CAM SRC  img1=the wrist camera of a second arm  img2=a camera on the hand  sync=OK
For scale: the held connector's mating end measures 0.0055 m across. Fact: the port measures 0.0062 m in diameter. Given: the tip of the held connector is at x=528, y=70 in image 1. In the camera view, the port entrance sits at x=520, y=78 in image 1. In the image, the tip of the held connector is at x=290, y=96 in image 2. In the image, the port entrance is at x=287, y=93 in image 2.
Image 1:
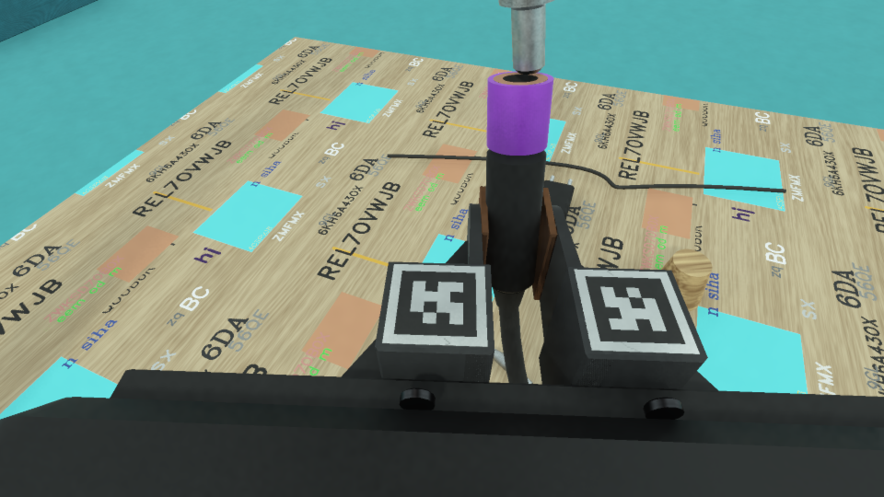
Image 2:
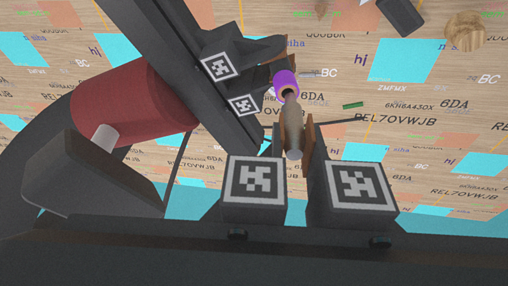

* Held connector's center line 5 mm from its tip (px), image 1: x=528, y=40
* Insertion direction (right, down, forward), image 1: [0.04, 0.83, 0.55]
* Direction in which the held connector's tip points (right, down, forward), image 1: [0.14, 0.77, 0.63]
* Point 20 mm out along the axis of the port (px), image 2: x=295, y=120
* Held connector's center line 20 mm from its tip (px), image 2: x=292, y=122
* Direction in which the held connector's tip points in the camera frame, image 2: [0.07, -0.67, 0.74]
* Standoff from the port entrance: 1.1 mm
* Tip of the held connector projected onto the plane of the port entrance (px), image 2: x=289, y=95
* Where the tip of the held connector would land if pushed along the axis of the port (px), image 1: x=528, y=77

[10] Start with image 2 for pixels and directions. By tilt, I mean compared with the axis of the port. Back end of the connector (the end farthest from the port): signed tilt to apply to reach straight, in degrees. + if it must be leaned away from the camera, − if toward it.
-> 4.6°

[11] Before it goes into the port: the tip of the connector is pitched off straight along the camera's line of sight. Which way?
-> Away from the lens

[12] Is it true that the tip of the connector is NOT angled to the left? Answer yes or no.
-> yes

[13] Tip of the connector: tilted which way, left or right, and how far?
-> 6.3° to the right

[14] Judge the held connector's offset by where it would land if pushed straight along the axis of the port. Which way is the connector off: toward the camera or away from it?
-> Away from the camera, 1.4 mm.

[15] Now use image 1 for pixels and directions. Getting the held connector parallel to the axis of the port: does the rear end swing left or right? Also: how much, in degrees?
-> 4.4° right
